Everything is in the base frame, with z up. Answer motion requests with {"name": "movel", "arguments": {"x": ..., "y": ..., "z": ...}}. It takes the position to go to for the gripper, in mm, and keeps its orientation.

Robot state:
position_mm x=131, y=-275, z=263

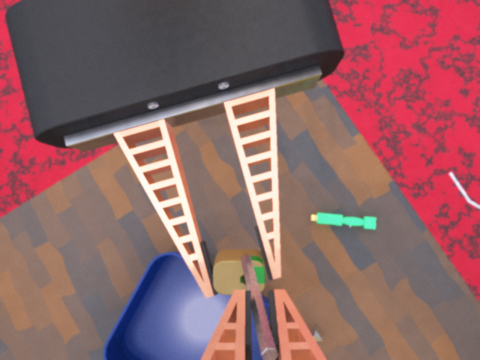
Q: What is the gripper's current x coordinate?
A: 131
